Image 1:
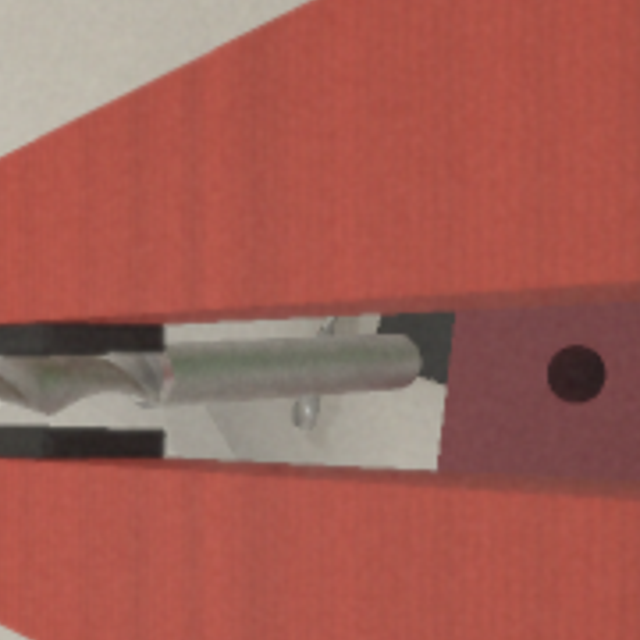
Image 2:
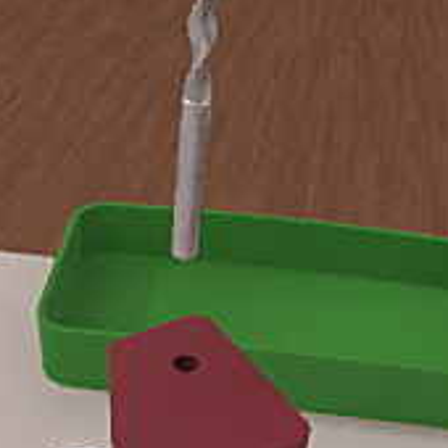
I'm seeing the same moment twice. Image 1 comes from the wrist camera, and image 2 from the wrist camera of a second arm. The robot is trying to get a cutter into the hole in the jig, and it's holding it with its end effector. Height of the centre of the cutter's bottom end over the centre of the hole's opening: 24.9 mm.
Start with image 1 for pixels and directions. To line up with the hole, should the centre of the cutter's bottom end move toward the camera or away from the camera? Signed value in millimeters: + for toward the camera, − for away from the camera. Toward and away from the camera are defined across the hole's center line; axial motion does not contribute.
+1

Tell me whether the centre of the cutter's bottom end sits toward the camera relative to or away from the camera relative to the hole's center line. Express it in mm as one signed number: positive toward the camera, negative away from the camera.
-1

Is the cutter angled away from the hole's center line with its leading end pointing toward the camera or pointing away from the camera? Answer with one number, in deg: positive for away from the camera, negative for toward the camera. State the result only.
+1

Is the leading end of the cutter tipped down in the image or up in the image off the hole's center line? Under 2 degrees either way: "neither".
Up
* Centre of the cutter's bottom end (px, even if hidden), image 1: (397, 361)
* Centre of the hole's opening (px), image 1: (575, 374)
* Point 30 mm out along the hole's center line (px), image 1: (367, 369)
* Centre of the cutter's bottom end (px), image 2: (183, 254)
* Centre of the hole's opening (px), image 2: (185, 363)
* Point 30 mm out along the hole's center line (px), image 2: (191, 229)
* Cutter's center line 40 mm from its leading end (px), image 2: (201, 37)
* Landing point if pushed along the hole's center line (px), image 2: (180, 363)
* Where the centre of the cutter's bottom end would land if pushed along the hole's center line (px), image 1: (566, 366)

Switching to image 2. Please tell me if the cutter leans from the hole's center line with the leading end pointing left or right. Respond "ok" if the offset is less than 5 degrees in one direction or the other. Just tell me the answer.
ok

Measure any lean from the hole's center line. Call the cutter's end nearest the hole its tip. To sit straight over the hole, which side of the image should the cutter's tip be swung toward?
Right
